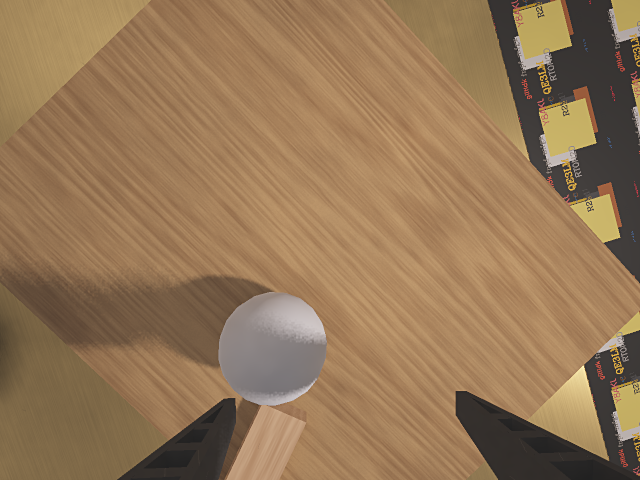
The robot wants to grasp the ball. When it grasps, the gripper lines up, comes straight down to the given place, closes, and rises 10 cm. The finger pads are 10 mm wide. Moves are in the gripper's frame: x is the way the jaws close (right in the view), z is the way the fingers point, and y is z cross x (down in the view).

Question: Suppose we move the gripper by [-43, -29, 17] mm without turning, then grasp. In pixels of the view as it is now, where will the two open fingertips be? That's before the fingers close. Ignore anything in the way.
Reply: [147, 328] and [348, 323]

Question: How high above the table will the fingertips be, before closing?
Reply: 44 mm

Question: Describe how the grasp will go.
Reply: It slips out of the fingers as they lift.

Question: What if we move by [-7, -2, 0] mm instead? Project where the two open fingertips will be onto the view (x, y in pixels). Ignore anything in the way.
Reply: [218, 405] and [438, 398]

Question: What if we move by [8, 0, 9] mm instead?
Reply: [258, 397] and [462, 390]

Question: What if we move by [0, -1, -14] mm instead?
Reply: [226, 430] and [473, 422]

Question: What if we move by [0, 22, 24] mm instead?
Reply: [248, 424] and [432, 418]
